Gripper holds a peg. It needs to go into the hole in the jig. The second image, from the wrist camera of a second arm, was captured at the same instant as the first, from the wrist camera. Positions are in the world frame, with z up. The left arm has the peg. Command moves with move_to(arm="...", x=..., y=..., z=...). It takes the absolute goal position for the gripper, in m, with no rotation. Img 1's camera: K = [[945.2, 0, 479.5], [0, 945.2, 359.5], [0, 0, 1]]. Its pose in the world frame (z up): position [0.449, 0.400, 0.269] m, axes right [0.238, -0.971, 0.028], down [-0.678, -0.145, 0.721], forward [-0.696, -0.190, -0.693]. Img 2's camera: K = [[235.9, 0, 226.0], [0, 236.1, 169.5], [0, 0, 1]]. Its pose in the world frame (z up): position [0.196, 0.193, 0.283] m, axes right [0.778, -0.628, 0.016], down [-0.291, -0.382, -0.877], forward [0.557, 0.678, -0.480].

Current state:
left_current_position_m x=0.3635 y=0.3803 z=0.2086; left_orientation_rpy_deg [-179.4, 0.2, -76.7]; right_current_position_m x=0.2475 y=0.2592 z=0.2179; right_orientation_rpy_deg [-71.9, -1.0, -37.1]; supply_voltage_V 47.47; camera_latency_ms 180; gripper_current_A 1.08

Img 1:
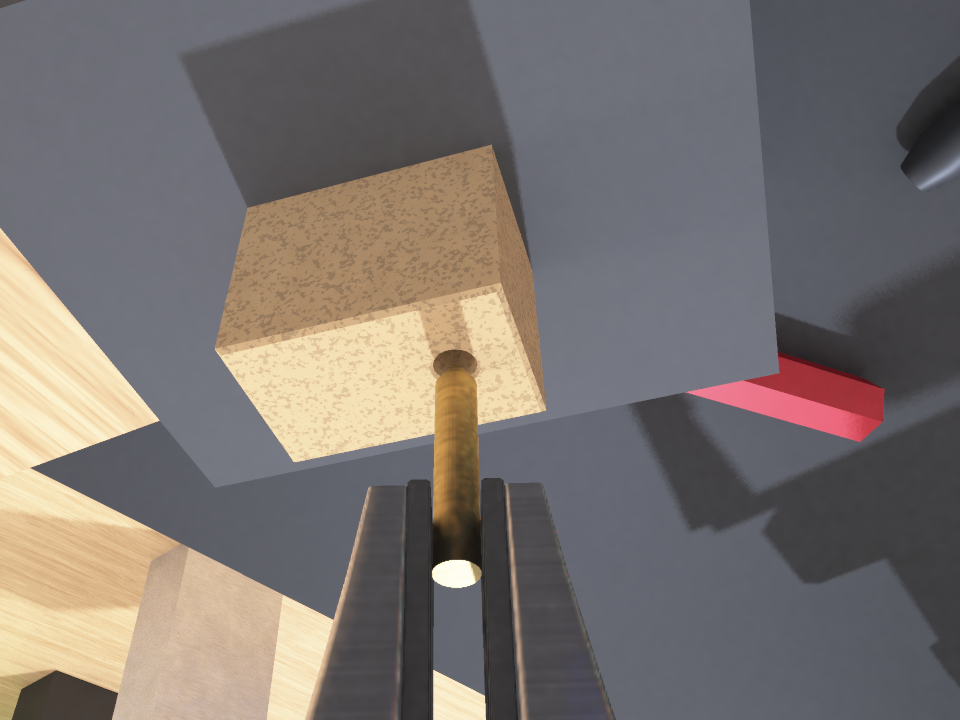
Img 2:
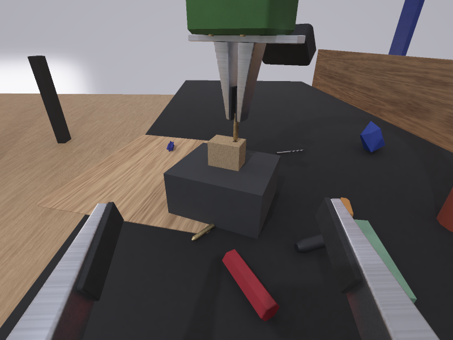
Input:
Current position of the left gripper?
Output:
x=0.3635 y=0.3803 z=0.2086

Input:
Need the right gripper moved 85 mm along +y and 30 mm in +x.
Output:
move_to(arm="right", x=0.2775, y=0.3442, z=0.2179)
